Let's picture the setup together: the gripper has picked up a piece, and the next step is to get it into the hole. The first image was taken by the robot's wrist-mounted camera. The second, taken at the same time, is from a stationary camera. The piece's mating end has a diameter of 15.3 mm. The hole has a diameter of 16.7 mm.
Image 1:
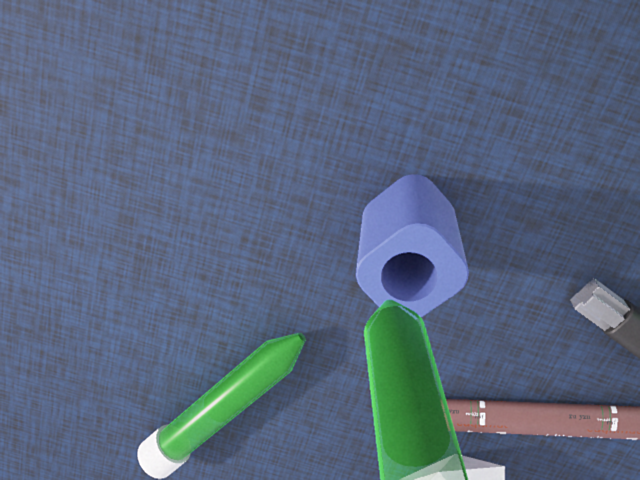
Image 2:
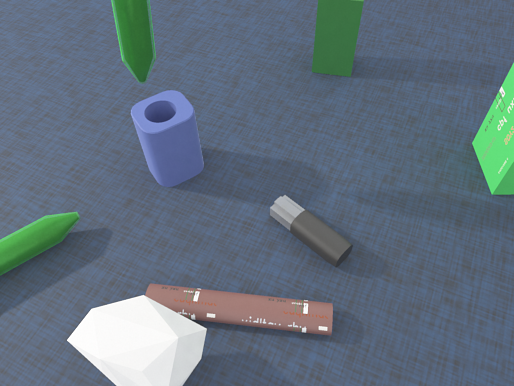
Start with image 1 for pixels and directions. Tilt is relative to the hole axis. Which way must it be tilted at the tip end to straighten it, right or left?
right
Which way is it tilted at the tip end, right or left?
left
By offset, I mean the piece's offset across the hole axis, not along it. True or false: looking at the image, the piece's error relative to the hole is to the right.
False
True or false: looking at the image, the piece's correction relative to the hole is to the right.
True
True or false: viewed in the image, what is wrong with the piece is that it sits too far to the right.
False
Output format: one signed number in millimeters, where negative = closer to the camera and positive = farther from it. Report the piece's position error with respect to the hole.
-1.2
